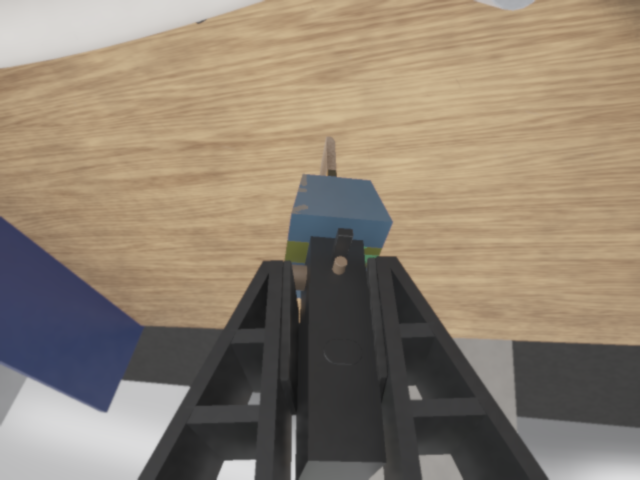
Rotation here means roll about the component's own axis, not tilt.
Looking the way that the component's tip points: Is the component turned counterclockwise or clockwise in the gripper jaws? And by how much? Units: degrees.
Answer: 10 degrees clockwise

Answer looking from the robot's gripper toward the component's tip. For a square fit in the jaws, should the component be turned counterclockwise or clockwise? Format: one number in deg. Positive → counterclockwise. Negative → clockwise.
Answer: 10

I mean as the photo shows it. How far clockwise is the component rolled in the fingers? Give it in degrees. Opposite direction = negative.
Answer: 10

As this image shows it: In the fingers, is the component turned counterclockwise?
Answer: no
